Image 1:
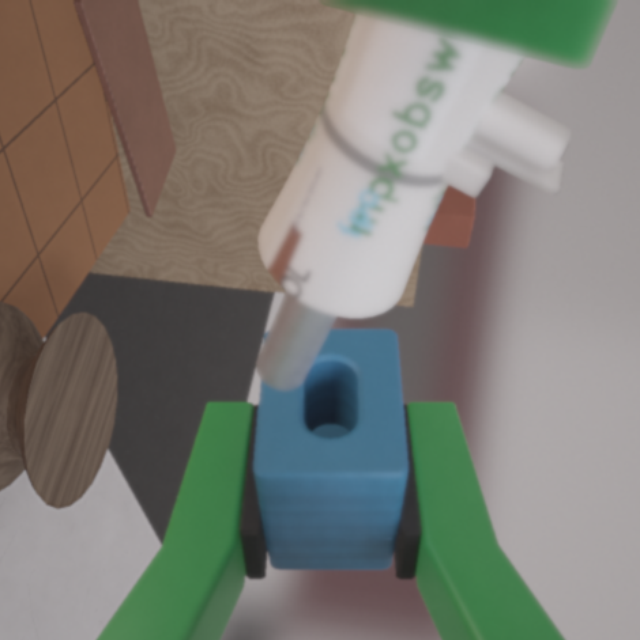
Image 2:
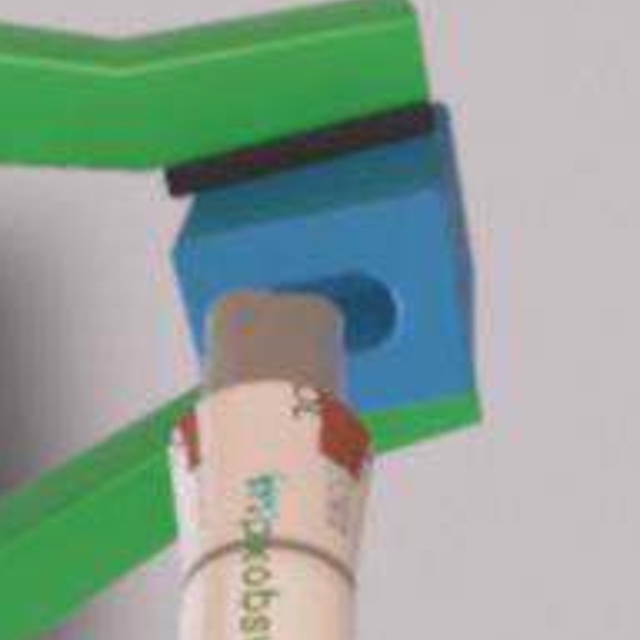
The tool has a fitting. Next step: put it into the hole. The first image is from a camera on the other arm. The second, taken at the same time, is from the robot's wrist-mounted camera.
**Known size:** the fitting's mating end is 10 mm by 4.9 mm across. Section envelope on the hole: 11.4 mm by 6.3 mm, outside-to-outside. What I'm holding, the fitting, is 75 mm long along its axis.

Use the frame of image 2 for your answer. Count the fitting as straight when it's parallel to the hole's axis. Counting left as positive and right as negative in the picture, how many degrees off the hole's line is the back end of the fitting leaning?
-8°
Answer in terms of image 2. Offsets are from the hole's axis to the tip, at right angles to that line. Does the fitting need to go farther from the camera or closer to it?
Farther from the camera, by 3.1 mm.
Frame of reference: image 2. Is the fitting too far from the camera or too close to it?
Too close to the camera, by 3.1 mm.
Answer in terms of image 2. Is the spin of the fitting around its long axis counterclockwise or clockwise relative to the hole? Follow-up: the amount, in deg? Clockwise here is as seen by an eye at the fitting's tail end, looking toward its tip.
Clockwise, 18°
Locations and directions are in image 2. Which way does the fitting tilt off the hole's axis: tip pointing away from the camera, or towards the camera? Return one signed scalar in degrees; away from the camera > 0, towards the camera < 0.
-18
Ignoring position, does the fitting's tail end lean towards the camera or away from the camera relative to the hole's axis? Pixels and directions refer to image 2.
Away
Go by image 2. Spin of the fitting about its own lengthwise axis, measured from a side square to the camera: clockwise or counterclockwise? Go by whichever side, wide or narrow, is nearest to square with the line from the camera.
Clockwise
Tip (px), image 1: (288, 355)
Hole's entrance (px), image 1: (330, 394)
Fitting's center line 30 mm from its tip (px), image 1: (416, 82)
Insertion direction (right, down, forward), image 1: [0.00, 0.60, 0.80]
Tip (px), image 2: (275, 318)
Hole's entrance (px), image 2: (324, 321)
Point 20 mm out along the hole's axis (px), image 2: (303, 435)
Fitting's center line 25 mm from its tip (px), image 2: (269, 585)
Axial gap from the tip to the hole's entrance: 9.0 mm
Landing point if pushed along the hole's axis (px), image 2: (286, 272)
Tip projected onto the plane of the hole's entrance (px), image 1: (292, 409)
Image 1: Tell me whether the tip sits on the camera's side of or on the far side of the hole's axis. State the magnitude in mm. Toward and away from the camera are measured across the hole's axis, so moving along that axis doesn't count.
Camera's side, 1.9 mm
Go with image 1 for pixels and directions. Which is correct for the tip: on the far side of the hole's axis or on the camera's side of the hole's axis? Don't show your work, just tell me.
Camera's side
